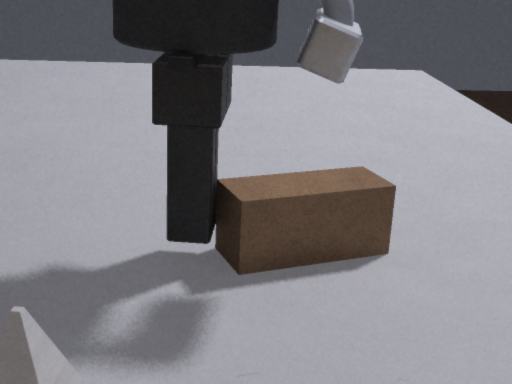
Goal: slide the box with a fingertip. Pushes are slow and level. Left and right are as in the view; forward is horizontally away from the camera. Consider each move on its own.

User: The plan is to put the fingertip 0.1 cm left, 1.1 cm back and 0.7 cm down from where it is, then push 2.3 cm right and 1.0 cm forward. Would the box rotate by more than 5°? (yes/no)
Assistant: no

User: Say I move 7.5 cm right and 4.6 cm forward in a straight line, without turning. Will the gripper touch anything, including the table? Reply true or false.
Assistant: true

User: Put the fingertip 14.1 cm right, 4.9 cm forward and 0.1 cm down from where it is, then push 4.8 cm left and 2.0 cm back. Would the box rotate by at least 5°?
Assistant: No

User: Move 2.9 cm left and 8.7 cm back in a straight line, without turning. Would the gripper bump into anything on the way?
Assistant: No

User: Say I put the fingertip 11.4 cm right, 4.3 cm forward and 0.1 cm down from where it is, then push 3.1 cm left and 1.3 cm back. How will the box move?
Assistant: It slides along with almost no turn.

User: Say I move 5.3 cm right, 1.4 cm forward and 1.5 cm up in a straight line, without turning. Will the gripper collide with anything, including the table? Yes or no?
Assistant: Yes

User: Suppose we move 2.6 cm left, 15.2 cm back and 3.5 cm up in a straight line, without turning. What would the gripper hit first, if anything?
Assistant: Nothing

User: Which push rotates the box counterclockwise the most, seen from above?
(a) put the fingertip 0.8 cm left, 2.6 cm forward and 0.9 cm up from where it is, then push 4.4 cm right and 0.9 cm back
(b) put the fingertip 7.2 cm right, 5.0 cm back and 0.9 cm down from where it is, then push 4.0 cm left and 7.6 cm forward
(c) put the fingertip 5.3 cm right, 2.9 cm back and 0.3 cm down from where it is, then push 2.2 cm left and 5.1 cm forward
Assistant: (a)
